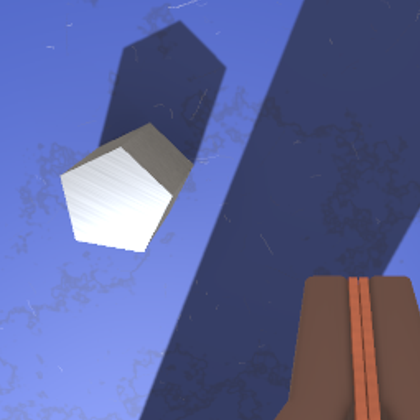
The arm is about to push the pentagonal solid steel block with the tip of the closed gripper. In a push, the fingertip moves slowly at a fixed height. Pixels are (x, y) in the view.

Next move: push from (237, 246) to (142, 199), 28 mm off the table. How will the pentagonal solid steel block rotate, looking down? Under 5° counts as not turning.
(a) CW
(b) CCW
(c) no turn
c

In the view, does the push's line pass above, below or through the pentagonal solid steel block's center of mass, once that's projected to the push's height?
Through it

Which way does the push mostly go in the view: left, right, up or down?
left
